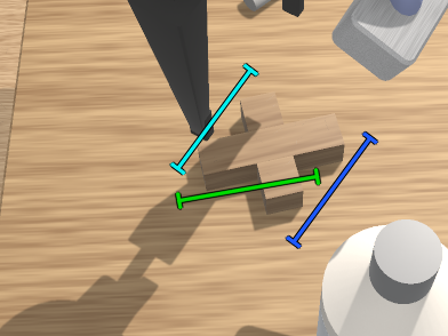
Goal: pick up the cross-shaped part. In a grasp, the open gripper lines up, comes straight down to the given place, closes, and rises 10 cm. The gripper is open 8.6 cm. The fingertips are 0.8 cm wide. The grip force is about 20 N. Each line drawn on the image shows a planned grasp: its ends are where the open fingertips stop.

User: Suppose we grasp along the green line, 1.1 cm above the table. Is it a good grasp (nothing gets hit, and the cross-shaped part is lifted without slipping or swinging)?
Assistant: Yes
